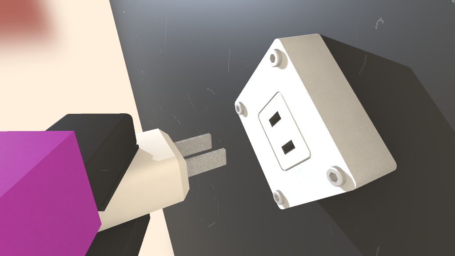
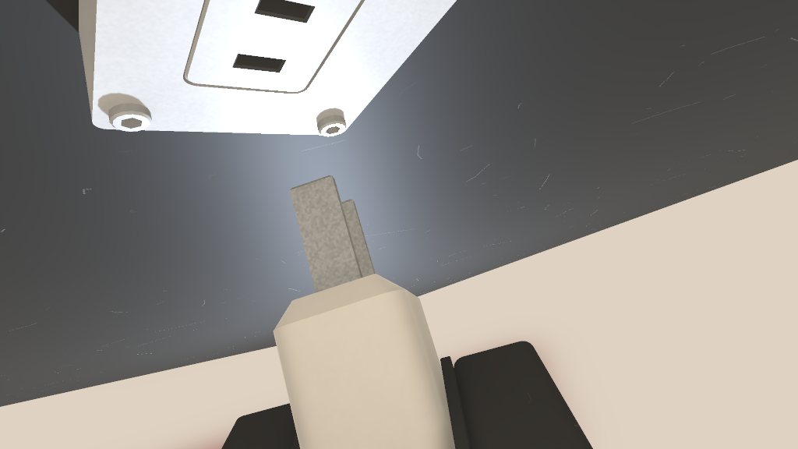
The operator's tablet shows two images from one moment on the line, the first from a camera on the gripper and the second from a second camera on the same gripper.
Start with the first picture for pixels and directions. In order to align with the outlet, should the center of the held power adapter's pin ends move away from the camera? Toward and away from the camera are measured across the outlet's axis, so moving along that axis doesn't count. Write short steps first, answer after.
The first picture: tip at (218, 147), outlet at (281, 133)
The second picture: tip at (324, 194), outlet at (271, 38)
Let g be the gap along the axis, d the offset away from the first picture's camera, and s the offset downward in the first picture
s ≈ -1.6 mm
In the first picture it looks 23.9 mm out along the axis: 0.83 g + 0.56 d + 0.01 s = 23.9
In the second picture it looks 1.6 mm across the axis (right is positive): 0.74 d + 0.67 s = 1.6
Solving: g = 26.4 mm, d = 3.6 mm
=> No

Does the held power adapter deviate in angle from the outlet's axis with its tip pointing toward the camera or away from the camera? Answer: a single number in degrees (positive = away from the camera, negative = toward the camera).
0

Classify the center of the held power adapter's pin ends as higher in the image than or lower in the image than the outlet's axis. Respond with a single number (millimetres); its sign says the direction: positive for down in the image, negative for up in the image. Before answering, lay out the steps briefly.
Tip at (218, 147), outlet at (281, 133)
Gap along the axis ≈ 26.5 mm
Pushed straight in, it lands at (275, 130)
Its miss has a component of 4.0 px up in the image
Scale that way ≈ 2.44 px/mm
Offset = 4.0 / 2.44 = 1.6 mm
=> -1.6

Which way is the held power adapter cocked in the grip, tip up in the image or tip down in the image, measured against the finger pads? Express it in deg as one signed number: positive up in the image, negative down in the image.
2

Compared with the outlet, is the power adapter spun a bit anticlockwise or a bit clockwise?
anticlockwise

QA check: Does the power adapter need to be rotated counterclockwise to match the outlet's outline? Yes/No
No

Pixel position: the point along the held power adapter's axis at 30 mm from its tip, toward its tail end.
(136, 172)

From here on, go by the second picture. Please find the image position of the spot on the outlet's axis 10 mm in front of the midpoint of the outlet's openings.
(286, 92)

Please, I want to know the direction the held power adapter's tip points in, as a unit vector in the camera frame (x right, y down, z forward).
[-0.29, -0.93, 0.24]

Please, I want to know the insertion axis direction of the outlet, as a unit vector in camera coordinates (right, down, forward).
[-0.29, -0.93, 0.24]

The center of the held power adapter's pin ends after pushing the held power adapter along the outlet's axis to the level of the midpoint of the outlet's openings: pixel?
(285, 51)

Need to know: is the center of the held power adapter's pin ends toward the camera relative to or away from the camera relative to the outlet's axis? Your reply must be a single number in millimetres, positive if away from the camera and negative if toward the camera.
3.7

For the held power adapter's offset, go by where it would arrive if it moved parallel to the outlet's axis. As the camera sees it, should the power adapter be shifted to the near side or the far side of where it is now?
the near side
